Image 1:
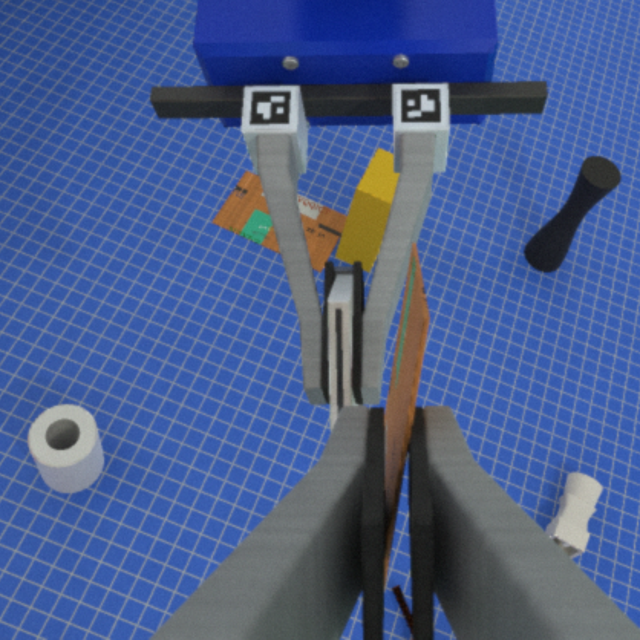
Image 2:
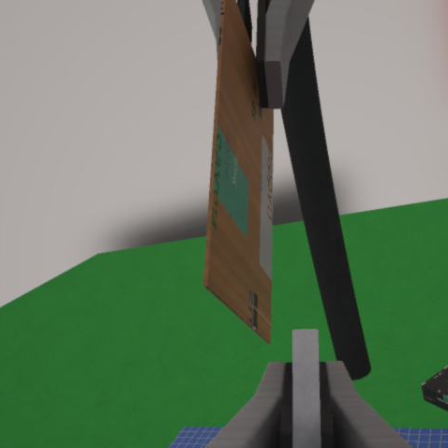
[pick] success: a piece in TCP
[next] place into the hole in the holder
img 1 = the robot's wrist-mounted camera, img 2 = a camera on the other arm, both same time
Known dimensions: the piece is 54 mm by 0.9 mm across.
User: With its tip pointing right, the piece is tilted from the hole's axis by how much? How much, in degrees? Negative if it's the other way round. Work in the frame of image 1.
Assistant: 0.3

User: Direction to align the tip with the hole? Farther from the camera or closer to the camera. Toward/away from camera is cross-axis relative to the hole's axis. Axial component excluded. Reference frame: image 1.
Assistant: farther

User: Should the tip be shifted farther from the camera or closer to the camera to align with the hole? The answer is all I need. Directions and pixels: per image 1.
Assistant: farther

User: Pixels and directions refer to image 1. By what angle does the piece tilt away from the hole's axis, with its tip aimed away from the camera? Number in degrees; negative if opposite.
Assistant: 1.4

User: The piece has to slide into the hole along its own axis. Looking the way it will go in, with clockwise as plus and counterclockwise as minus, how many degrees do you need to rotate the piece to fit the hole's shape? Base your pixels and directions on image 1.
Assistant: -9.4°

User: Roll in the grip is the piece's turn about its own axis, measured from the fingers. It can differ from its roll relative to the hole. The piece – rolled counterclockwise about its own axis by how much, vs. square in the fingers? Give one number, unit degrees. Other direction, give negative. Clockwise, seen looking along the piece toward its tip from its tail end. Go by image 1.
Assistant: -9.4

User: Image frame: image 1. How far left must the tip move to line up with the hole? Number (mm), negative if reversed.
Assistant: 12.9

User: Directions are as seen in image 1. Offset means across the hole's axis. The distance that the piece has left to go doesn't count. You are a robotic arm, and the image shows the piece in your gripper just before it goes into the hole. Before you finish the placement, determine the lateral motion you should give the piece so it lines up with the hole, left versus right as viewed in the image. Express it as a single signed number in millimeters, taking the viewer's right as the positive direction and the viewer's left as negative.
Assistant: -12.9 mm
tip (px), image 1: (397, 346)
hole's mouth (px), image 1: (340, 409)
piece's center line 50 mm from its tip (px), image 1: (397, 412)
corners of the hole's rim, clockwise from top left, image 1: (335, 311), (341, 310), (345, 504), (339, 504)
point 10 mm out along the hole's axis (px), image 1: (337, 423)
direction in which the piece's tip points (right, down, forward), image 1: [0.03, -0.13, 0.99]
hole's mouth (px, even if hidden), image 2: (305, 357)
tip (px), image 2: (243, 321)
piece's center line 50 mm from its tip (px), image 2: (249, 149)
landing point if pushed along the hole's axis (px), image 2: (243, 341)
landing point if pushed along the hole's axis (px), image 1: (397, 341)

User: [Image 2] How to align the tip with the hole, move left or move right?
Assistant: right
